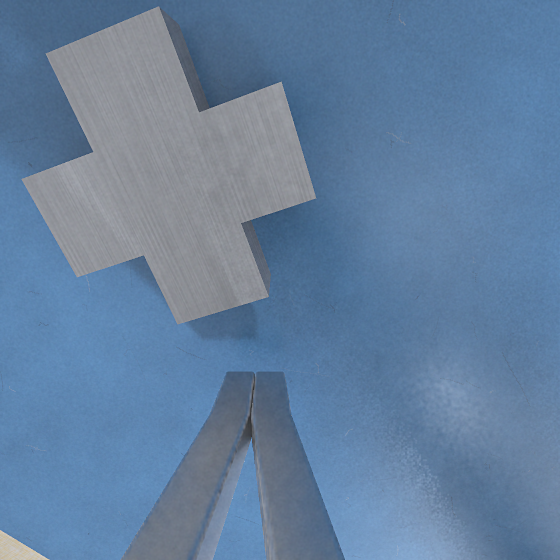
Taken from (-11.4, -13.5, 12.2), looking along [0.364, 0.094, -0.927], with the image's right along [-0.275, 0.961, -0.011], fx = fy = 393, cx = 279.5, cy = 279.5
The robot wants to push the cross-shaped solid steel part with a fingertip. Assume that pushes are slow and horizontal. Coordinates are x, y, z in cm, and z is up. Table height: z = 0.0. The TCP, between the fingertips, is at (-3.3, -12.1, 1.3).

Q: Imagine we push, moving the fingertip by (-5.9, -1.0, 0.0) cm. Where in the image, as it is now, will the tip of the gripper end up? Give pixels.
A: (273, 207)

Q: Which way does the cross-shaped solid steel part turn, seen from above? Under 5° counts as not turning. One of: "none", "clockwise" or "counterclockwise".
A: counterclockwise
